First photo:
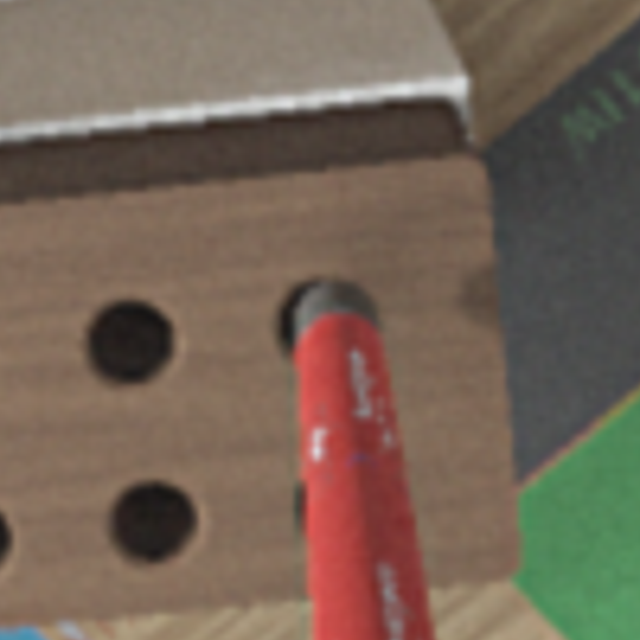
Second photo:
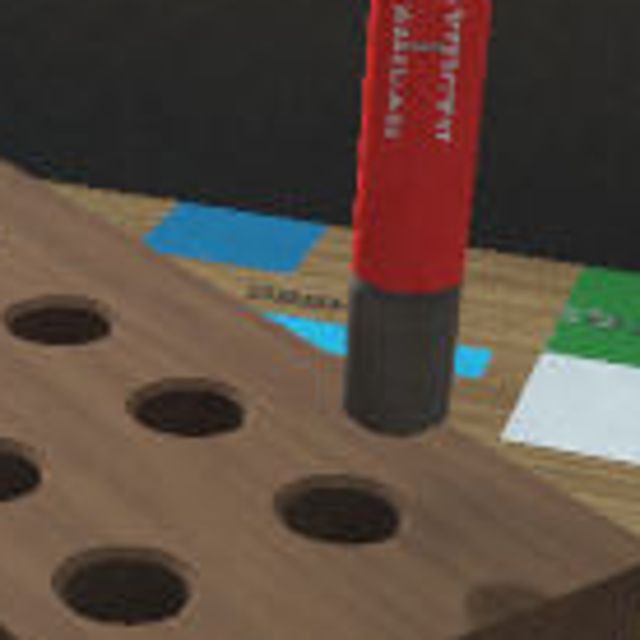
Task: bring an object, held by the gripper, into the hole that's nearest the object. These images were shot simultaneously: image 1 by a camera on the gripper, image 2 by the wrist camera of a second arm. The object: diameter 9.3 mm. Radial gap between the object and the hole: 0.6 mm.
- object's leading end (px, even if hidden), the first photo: (337, 316)
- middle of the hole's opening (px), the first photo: (324, 325)
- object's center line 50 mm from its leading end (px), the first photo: (356, 479)
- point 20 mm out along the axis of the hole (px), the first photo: (330, 380)
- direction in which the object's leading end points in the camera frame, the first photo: [0.03, -0.21, 0.98]
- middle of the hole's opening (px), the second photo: (342, 508)
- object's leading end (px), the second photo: (394, 416)
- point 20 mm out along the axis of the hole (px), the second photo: (358, 301)
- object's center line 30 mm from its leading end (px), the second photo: (424, 82)
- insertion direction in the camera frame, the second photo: [-0.02, 0.88, 0.47]
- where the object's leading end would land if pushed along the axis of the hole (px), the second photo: (386, 504)
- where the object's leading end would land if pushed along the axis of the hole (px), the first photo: (334, 294)
